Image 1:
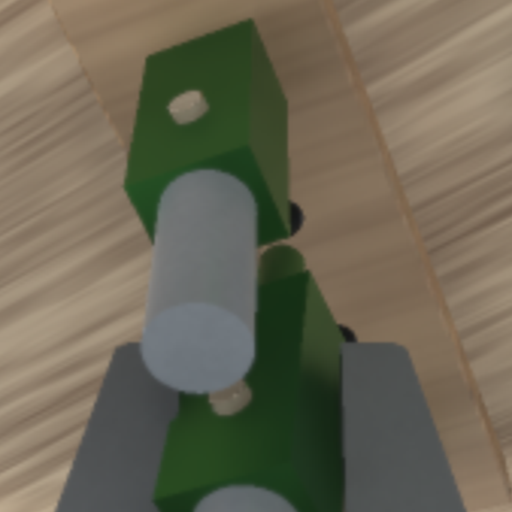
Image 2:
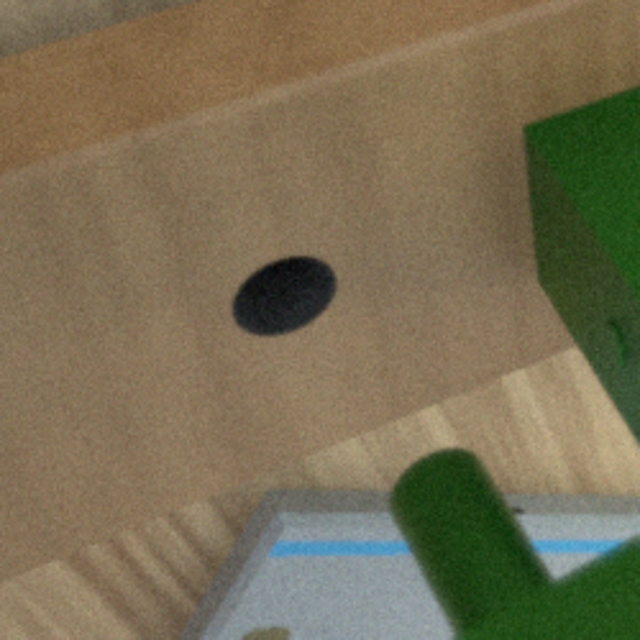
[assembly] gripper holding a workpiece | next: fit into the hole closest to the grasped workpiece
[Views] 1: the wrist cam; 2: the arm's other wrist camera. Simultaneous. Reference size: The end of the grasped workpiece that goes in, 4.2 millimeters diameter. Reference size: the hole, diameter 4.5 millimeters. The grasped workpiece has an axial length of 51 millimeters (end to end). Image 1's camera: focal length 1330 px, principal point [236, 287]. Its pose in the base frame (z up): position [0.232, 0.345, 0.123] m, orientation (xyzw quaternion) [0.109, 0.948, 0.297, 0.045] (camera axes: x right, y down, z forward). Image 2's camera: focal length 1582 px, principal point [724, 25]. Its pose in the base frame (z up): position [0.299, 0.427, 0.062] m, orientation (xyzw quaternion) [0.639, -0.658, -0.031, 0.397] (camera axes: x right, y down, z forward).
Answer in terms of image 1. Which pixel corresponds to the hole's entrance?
[279, 219]

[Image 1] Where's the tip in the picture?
[282, 262]

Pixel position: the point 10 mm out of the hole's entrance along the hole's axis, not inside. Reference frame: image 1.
[280, 275]

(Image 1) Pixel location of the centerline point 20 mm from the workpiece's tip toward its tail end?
[263, 401]

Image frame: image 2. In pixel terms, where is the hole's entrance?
[285, 296]

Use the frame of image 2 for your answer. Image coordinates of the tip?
[435, 485]

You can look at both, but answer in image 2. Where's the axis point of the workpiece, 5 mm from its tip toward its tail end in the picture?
[485, 573]

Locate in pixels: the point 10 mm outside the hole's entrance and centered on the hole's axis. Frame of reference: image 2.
[357, 459]

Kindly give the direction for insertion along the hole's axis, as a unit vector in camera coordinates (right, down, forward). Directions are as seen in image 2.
[-0.48, -0.55, 0.68]

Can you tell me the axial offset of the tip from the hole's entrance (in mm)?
11.9

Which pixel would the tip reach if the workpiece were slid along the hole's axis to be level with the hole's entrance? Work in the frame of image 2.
[342, 293]

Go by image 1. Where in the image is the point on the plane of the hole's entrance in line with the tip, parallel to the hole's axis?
[281, 195]

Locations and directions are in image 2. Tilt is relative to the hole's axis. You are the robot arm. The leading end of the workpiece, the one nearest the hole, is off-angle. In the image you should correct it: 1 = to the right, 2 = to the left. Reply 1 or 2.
1

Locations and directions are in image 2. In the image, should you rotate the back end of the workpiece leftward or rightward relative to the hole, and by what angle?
Leftward, 3.0°

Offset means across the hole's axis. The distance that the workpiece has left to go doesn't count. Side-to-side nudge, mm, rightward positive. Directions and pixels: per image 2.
-2.4 mm

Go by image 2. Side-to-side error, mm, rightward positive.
2.4 mm

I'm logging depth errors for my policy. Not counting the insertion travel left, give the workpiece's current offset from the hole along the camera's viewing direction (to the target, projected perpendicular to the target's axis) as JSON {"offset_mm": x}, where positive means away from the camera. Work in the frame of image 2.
{"offset_mm": 1.4}

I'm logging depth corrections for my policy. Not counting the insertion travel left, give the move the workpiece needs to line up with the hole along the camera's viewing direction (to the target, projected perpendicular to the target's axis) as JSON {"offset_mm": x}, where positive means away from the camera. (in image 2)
{"offset_mm": -1.4}

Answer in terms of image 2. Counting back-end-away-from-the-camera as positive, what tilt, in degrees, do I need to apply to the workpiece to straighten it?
3.6 degrees

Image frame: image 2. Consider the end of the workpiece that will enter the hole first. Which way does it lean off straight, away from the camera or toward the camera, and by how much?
Away from the camera, 3.6°
